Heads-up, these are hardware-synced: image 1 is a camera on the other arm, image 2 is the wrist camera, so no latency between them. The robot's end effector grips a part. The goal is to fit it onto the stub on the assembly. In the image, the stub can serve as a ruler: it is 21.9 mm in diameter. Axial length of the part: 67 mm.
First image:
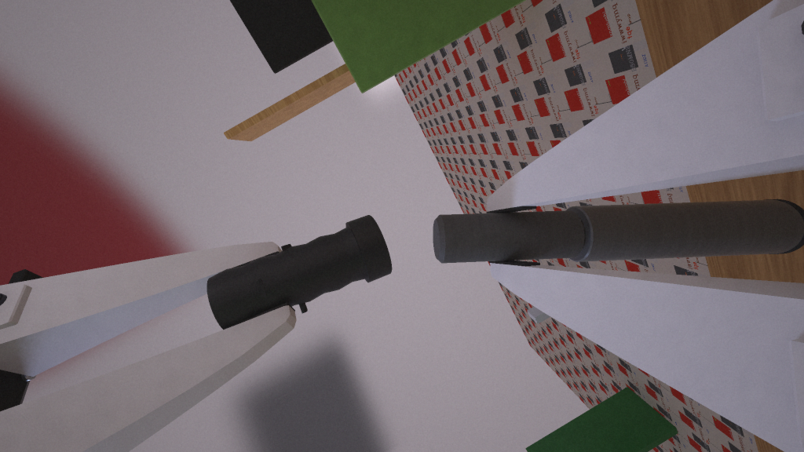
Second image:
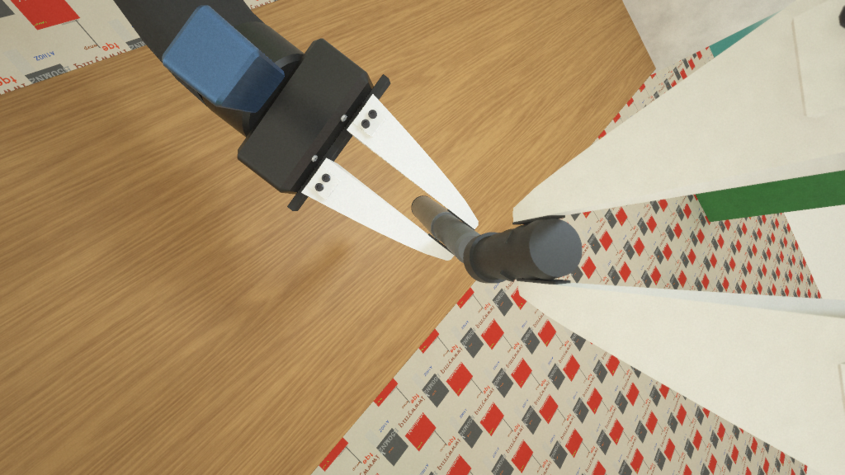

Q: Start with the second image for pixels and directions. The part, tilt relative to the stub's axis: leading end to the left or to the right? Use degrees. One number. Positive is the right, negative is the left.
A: -1
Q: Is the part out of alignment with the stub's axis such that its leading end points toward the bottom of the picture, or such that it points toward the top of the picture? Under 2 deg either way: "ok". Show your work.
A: Leading end at (486, 258)
50 mm back along its center line: (532, 251)
If it were straight, that would be at (530, 295)
The difference has a component of 41.3 px toward the top of the picture
At about 2.21 px/mm, that's 41.3 / 2.21 = 18.7 mm
Its tail end leans asin(18.7 / 50) = 22° that way, so its leading end points toward the bottom of the picture
Answer: down
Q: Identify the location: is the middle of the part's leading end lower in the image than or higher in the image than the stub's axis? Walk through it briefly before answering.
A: Leading end at (486, 258), stub at (471, 249)
Gap along the axis ≈ 25.7 mm
Pushed straight on, it lands at (471, 246)
Its miss has a component of 3.0 px toward the top of the picture
Scale that way ≈ 1.48 px/mm
Offset = 3.0 / 1.48 = 2.0 mm
Answer: higher
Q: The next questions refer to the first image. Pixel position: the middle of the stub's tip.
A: (436, 239)
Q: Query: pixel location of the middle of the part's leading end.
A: (379, 244)
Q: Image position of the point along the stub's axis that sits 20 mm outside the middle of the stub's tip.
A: (391, 240)
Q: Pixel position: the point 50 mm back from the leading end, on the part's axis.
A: (264, 287)
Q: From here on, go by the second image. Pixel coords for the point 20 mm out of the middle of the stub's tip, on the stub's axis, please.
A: (483, 258)
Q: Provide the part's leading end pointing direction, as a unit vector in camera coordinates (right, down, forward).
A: [-0.19, 0.14, 0.97]
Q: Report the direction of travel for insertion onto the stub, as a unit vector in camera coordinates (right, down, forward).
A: [-0.18, -0.24, 0.95]
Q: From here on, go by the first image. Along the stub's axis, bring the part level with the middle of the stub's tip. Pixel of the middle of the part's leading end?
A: (436, 242)
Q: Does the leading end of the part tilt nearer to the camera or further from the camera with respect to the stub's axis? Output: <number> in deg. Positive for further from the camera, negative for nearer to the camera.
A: 13
